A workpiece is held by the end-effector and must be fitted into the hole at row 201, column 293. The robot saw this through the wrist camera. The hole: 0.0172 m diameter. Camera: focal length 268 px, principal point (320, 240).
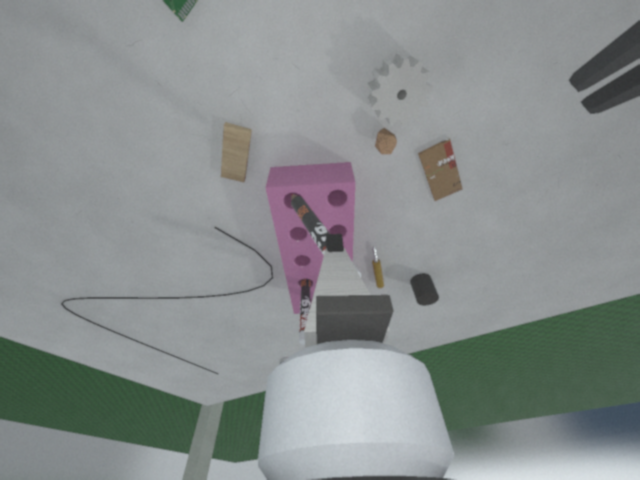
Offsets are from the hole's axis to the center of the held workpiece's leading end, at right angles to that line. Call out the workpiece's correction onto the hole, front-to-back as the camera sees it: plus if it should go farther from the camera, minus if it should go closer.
+15 mm

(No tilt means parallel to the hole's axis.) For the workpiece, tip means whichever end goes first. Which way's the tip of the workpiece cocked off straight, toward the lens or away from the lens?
Away

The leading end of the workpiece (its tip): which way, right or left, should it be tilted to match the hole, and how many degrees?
Right, 20°

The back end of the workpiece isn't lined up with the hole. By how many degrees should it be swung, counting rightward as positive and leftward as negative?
-20°

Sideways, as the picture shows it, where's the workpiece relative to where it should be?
Too far left

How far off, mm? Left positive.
1 mm

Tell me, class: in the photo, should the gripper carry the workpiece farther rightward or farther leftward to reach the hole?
It should carry it farther rightward.
